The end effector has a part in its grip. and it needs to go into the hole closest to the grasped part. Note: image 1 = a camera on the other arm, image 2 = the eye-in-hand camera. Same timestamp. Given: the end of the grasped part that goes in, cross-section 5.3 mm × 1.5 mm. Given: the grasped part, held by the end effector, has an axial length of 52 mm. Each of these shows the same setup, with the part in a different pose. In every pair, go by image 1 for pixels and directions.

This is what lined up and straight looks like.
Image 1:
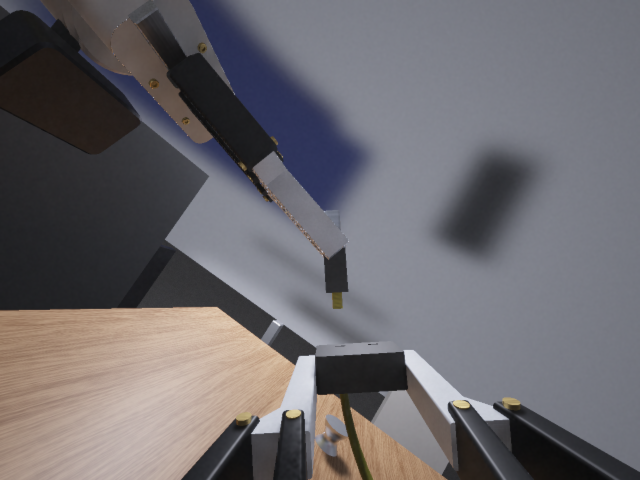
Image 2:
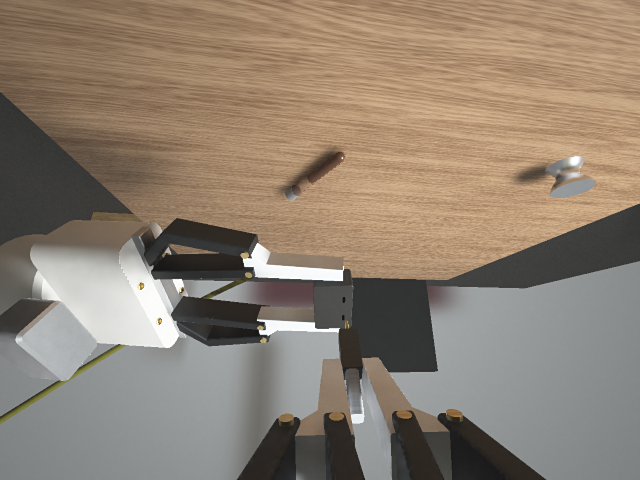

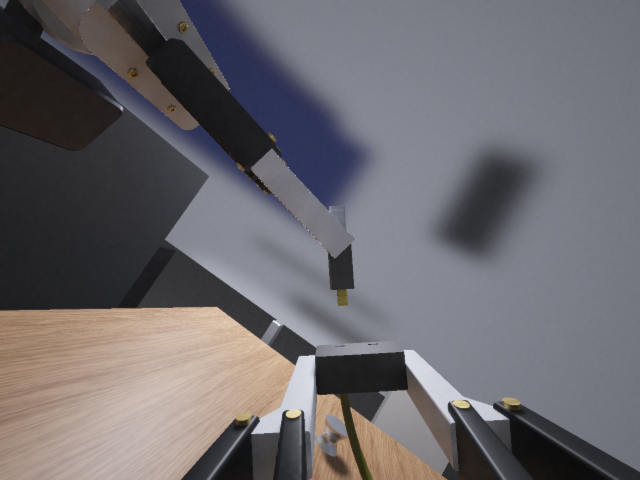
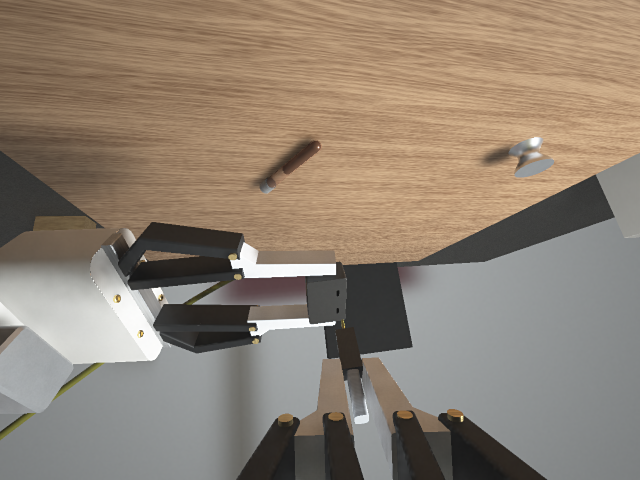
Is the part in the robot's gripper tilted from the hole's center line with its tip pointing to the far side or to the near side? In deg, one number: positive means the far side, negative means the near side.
2
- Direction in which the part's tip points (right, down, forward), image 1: [0.06, 0.99, -0.11]
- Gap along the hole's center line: 0.020 m

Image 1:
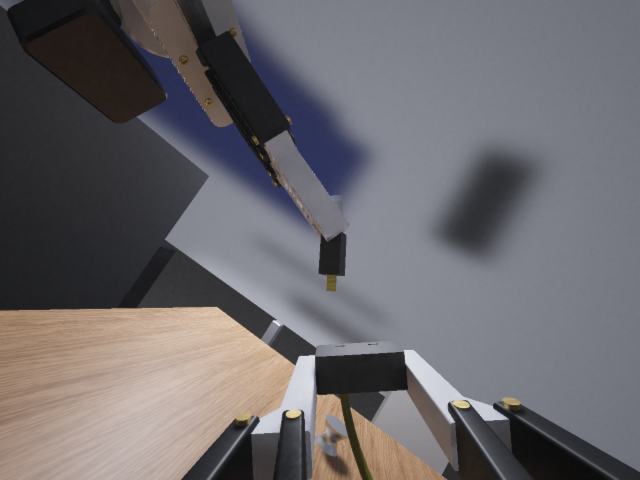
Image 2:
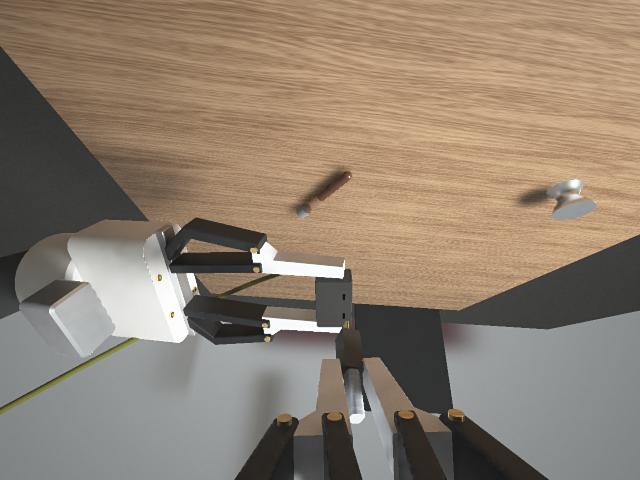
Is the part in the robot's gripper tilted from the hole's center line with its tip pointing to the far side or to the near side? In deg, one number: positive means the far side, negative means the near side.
-3
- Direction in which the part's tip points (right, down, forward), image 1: [-0.06, 0.98, -0.20]
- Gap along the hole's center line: 0.028 m
